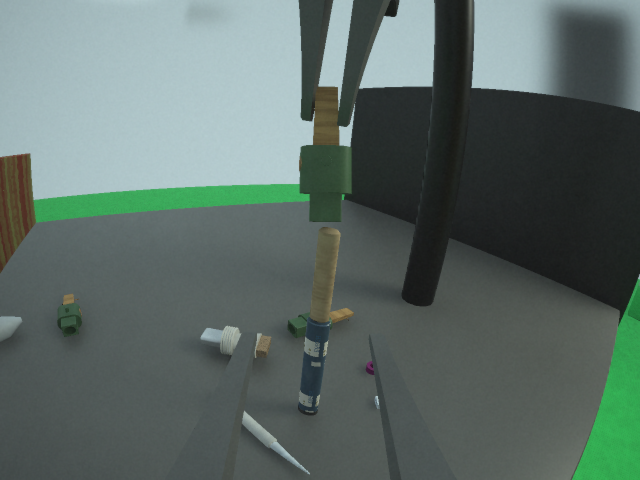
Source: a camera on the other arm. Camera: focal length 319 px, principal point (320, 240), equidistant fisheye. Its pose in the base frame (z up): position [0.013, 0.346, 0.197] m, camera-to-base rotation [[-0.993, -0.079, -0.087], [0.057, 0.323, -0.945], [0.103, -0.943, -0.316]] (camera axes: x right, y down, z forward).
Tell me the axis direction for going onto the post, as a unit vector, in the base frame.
[0.00, 0.00, -1.00]
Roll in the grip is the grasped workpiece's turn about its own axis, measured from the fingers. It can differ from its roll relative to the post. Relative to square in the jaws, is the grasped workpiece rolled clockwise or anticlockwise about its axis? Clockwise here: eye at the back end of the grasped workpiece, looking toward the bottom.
anticlockwise
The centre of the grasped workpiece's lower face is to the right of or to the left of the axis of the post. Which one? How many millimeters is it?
3.2 mm left
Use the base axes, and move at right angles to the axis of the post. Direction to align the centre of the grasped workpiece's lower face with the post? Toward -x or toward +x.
-x
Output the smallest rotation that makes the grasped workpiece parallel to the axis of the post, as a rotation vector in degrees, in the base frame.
[-14, -4, 0]
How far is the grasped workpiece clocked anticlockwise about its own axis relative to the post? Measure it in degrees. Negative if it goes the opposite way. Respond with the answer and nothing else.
+20
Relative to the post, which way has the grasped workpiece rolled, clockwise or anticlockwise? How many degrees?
20 degrees anticlockwise
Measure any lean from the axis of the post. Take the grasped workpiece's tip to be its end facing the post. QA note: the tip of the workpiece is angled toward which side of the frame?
Right
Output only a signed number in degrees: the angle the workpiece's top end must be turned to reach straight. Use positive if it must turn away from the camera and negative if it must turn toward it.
-13
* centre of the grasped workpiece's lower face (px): (324, 221)
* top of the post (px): (329, 228)
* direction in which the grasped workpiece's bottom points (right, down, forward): [-0.02, 1.00, 0.09]
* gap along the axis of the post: 3.6 mm
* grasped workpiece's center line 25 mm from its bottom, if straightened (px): (329, 177)
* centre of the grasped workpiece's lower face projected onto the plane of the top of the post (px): (324, 227)
